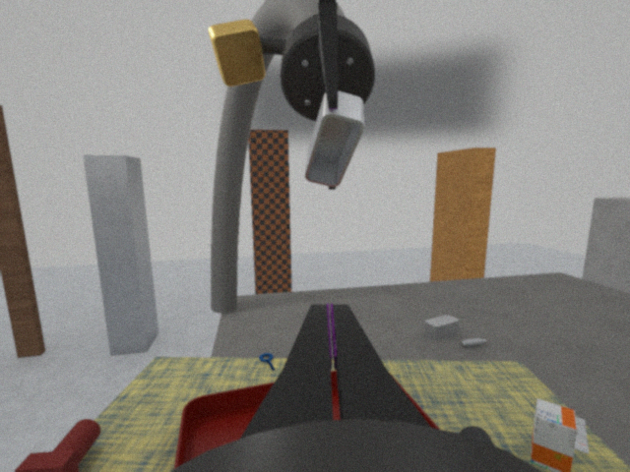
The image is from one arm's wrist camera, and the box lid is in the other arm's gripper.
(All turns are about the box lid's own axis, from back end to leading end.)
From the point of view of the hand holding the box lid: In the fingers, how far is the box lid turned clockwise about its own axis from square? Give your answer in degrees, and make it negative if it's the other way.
-16.5
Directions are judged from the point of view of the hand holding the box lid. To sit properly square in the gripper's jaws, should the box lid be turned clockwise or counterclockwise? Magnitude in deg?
Clockwise, 16.5°
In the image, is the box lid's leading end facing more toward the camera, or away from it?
Toward
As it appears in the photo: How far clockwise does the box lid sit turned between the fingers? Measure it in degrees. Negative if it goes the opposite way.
16.5
